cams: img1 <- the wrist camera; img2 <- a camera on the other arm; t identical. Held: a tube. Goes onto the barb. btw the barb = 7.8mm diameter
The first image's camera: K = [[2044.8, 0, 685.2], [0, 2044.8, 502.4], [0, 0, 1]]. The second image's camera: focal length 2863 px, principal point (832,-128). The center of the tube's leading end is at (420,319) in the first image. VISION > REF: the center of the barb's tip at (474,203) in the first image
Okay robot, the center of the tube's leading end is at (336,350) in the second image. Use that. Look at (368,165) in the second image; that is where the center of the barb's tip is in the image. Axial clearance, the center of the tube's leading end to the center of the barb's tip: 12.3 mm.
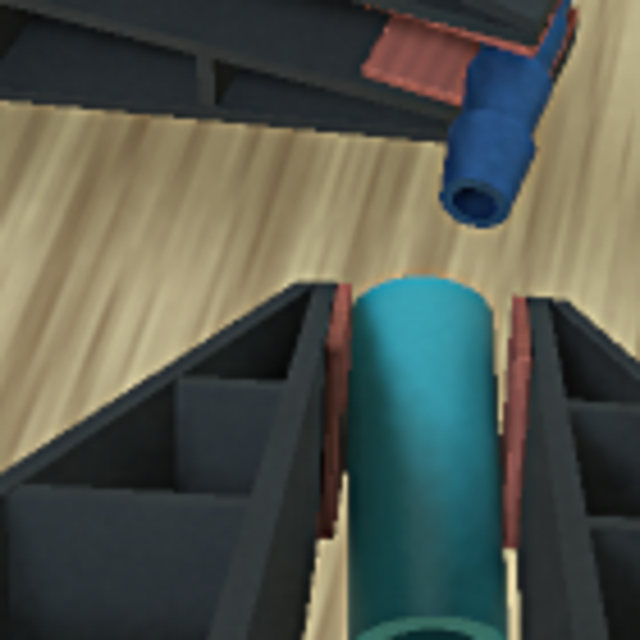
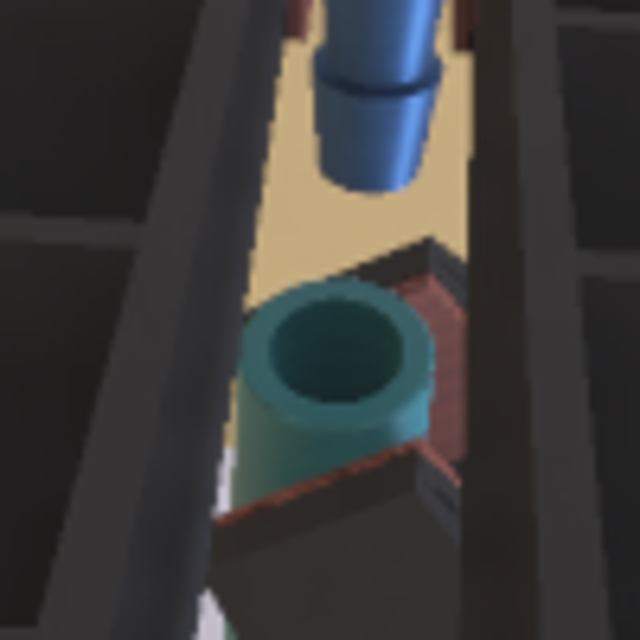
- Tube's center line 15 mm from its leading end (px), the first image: (424,475)

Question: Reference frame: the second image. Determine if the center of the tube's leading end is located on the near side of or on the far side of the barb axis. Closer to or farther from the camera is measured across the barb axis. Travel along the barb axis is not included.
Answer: Near side

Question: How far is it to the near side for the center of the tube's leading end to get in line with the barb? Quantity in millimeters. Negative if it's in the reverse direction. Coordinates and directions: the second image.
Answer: -2

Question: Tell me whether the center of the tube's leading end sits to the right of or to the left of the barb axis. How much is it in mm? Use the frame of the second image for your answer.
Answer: 1 mm left
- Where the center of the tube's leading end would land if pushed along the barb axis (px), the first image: (453,206)
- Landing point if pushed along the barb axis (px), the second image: (350,181)
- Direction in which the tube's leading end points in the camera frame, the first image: [-0.09, -0.84, 0.53]

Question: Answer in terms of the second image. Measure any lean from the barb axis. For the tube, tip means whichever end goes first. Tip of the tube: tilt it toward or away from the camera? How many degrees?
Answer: Away, 14°

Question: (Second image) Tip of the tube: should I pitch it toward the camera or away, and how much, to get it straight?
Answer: Away, 14°
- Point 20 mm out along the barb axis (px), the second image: (346,432)
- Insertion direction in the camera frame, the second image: [0.14, -0.88, -0.45]
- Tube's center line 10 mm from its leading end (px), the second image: (328,451)
